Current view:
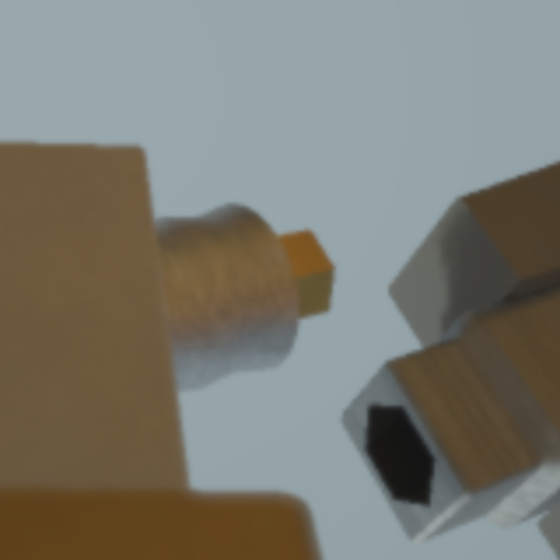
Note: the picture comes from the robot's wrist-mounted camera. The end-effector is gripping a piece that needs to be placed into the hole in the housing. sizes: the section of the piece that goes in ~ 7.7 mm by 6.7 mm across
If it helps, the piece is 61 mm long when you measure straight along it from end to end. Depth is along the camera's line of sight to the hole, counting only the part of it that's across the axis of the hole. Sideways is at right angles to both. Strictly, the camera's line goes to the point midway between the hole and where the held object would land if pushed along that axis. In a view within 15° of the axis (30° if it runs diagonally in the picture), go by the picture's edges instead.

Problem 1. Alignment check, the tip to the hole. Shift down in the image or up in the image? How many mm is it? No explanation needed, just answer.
down, 15.4 mm

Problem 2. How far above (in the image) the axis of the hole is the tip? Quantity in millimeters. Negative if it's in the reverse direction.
15.4

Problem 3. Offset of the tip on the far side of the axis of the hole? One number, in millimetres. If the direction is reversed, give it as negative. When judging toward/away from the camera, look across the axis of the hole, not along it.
1.7

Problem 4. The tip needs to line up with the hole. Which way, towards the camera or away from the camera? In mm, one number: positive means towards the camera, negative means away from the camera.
1.7

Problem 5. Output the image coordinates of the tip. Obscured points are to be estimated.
(307, 271)

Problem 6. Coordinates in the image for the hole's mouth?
(398, 454)

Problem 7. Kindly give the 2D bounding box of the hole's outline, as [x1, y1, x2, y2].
[365, 404, 434, 505]

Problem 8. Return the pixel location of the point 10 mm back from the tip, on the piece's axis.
(205, 296)

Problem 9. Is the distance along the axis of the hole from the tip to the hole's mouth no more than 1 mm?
yes

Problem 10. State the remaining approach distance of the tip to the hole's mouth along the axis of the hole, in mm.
0.9 mm

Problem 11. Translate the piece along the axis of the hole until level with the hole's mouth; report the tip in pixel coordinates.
(316, 268)
